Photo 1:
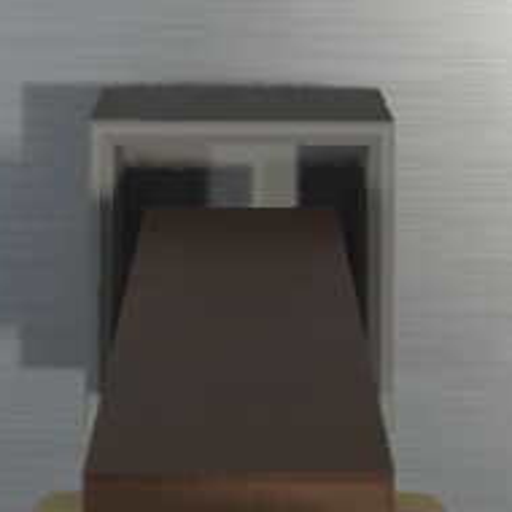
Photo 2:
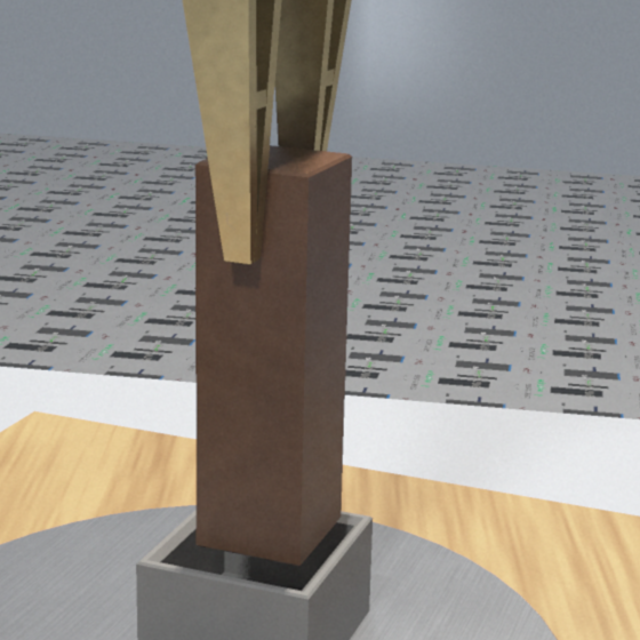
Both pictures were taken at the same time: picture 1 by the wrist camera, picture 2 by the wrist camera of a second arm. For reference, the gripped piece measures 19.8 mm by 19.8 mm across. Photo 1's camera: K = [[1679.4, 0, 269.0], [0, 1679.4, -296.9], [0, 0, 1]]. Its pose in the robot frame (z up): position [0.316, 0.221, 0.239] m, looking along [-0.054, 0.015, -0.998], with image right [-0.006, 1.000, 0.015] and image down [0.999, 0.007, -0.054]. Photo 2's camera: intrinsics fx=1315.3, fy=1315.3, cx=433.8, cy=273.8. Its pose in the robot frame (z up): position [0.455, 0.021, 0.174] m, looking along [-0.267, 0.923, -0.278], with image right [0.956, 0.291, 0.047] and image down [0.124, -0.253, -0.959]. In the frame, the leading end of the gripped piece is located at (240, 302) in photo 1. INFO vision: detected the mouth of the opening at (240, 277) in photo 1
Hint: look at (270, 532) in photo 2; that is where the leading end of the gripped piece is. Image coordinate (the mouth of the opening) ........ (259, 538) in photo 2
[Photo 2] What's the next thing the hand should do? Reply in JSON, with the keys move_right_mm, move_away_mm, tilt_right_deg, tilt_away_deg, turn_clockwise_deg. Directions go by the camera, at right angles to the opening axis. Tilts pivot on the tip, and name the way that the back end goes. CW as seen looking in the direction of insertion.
{"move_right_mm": -2.0, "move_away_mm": 0.8, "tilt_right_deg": 0, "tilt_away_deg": 0, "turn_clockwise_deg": 0}
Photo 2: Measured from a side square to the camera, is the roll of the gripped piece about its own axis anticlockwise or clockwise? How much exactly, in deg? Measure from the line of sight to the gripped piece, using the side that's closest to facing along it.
23° clockwise
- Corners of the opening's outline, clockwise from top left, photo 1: (112, 146), (369, 147), (368, 409), (110, 409)
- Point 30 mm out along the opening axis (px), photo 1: (239, 376)
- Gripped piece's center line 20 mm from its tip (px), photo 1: (239, 368)
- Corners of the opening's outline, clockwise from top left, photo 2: (157, 558), (224, 495), (354, 519), (299, 586)
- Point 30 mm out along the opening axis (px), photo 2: (261, 384)
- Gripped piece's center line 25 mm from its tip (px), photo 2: (272, 404)
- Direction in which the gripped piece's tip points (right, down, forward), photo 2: [-0.05, 0.96, 0.28]
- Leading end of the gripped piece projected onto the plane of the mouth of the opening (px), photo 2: (270, 540)
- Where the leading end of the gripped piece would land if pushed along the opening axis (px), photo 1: (240, 298)
